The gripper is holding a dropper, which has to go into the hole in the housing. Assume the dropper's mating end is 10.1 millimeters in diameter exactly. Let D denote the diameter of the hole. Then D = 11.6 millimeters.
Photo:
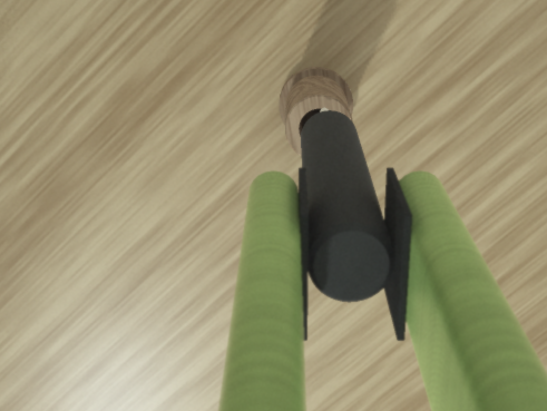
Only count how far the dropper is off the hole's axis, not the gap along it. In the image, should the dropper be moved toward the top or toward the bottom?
Bottom
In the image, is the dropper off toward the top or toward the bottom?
Top
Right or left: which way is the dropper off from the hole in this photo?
It's off to the right.
